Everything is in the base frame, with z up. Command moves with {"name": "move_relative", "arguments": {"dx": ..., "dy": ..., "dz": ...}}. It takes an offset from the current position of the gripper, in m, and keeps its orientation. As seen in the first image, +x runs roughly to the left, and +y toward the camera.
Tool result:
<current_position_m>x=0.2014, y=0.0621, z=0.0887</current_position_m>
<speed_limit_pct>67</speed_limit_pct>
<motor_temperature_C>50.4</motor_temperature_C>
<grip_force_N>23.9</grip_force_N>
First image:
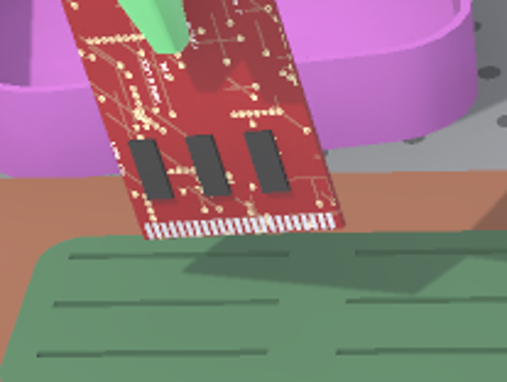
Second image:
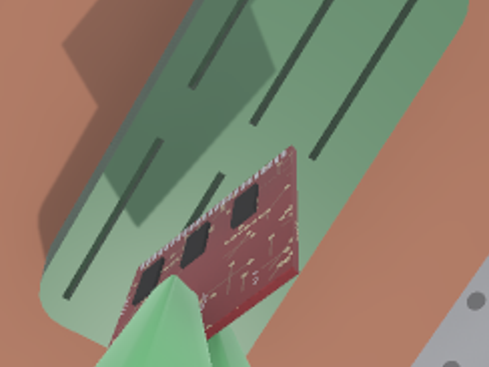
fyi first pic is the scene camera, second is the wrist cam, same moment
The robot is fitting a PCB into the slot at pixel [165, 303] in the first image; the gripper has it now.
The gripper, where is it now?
x=0.2014, y=0.0621, z=0.0887
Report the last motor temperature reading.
50.4 C
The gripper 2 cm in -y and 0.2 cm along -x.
{"name": "move_relative", "arguments": {"dx": -0.0020, "dy": -0.0200, "dz": 0.0000}}
